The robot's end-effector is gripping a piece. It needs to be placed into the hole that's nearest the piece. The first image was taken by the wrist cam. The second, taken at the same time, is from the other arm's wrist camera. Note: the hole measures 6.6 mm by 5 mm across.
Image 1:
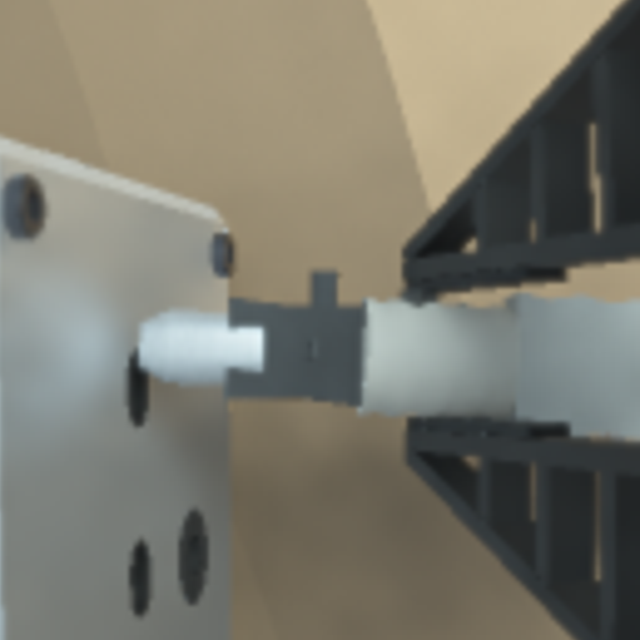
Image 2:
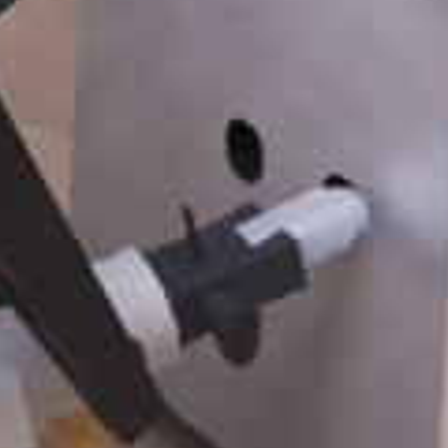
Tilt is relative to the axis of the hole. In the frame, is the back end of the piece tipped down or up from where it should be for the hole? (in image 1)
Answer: down
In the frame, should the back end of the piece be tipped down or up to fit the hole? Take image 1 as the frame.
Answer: up
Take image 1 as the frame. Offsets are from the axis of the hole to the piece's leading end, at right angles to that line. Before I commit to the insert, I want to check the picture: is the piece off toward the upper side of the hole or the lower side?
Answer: It's off toward the upper side in the picture.
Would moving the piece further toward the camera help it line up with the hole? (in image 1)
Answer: No
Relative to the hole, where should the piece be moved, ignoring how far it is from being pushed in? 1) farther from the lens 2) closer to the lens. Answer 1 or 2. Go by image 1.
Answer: 1
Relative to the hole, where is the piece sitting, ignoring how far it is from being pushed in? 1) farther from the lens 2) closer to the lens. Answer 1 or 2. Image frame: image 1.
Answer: 2
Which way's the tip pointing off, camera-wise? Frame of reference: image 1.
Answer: Toward the camera.
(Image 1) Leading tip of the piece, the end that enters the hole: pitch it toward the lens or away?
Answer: Away
